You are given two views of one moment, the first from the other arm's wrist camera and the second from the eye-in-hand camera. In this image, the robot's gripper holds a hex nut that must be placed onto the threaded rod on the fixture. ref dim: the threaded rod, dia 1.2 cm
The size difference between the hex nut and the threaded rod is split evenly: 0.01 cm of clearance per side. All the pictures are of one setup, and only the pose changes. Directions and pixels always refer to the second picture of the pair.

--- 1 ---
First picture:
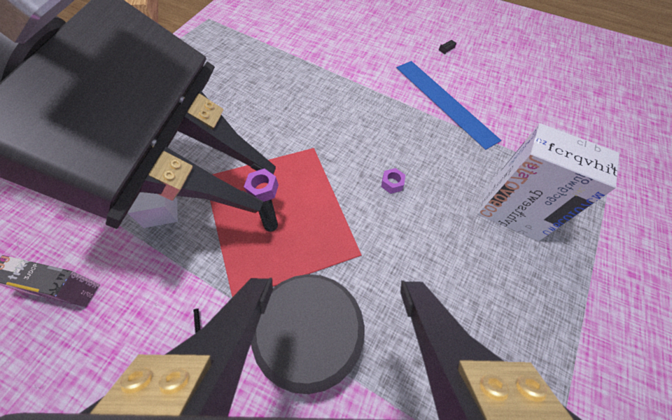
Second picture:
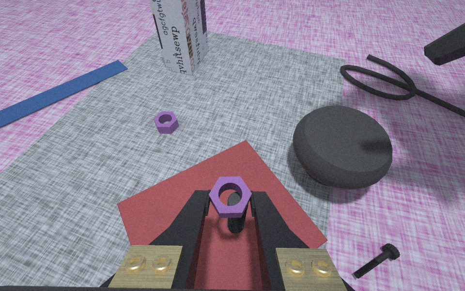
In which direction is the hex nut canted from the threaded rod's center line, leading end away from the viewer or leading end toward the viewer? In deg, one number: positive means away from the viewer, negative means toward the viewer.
5
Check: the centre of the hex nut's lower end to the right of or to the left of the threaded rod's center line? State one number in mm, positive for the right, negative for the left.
-4.4
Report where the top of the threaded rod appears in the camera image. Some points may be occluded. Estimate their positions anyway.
(238, 200)

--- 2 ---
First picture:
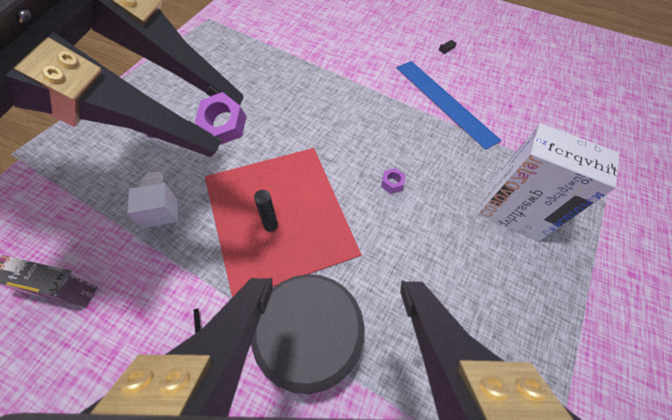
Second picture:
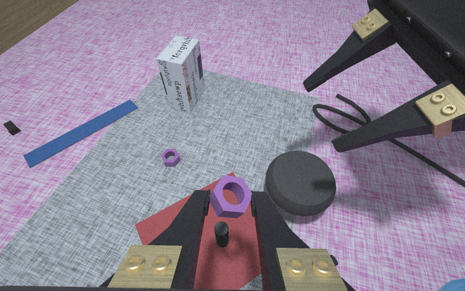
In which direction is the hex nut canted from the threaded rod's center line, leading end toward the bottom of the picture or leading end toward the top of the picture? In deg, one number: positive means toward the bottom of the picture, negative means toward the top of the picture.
-1
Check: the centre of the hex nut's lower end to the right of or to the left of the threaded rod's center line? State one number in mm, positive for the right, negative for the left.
4.9
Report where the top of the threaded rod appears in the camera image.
(221, 228)
